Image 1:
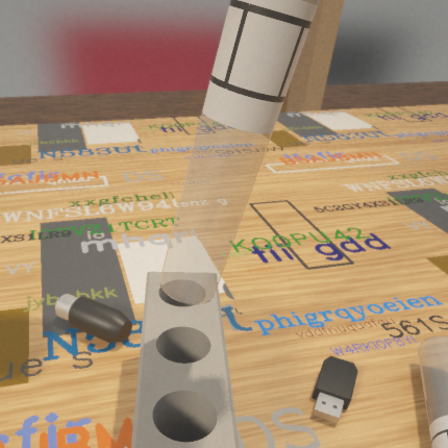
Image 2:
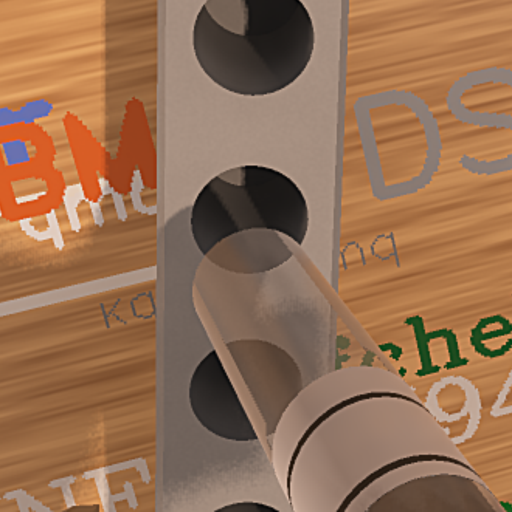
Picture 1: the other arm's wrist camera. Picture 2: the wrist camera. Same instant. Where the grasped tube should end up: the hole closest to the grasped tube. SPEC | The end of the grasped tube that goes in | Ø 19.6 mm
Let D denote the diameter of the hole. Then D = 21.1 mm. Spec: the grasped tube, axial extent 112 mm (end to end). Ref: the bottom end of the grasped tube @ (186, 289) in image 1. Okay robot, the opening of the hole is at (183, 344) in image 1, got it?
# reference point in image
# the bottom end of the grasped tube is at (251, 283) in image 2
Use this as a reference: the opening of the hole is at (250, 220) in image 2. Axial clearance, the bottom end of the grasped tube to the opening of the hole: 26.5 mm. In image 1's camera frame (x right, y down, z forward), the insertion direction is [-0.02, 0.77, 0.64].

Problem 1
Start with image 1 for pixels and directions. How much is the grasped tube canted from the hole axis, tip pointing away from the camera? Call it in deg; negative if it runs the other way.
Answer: -2.4
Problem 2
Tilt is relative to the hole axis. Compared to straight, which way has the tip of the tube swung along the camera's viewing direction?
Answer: Toward the camera
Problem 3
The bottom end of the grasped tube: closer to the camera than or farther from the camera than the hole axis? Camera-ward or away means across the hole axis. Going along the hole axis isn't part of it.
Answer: Closer
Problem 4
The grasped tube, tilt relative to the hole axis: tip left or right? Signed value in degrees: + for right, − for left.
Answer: -11.9
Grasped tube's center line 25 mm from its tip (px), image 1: (206, 223)
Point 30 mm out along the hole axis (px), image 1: (186, 279)
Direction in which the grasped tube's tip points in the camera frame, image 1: [-0.22, 0.77, 0.60]
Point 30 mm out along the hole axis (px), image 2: (251, 285)
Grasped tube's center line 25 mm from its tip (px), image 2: (289, 343)
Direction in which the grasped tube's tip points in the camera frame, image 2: [-0.40, -0.20, 0.89]
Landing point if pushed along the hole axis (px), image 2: (250, 225)
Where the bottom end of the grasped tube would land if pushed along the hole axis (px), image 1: (183, 346)
